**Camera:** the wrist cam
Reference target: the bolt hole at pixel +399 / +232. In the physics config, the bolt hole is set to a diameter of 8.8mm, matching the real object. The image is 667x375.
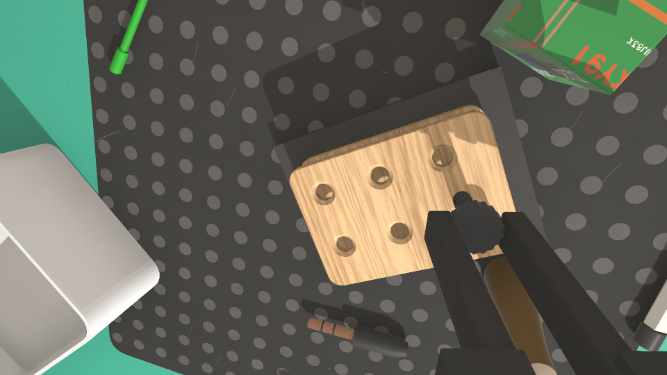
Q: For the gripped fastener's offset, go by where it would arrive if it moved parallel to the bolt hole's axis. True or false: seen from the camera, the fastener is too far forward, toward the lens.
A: True

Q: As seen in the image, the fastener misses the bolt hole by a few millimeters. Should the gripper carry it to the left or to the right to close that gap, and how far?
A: To the left, 26.7 mm

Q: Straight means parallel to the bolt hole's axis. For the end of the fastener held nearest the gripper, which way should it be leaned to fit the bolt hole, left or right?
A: left
